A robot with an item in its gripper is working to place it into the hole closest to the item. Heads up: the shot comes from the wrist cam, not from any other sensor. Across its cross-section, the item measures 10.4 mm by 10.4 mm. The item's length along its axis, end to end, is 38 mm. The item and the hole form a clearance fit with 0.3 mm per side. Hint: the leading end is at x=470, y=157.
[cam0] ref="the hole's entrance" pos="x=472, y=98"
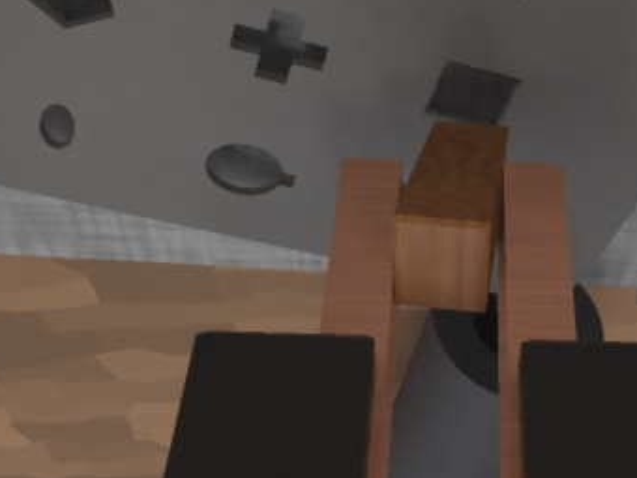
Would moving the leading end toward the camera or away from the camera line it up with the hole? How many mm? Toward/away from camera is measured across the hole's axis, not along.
toward, 3.1 mm
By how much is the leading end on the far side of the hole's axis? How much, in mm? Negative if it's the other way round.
3.1
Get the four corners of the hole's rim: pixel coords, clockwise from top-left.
x=448, y=62, x=521, y=81, x=494, y=131, x=425, y=114
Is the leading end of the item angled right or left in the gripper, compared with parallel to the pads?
right
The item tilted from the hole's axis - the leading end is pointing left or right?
right
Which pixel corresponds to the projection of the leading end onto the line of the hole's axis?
x=471, y=142
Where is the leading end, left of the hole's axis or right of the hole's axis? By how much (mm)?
left, 0.2 mm
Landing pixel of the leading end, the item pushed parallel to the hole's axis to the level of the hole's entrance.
x=470, y=113
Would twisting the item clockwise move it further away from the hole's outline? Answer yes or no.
No
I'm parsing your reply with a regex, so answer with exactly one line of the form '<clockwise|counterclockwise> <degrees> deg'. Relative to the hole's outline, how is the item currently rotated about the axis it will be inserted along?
counterclockwise 18 deg
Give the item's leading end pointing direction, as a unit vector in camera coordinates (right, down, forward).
[0.10, -0.29, 0.95]
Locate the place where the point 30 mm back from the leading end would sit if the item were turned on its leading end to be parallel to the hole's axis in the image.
x=468, y=341
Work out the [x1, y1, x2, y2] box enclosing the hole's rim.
[425, 62, 521, 131]
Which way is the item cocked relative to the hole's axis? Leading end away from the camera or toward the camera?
away
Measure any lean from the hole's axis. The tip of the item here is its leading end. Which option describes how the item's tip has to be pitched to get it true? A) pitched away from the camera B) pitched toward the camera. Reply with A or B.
B
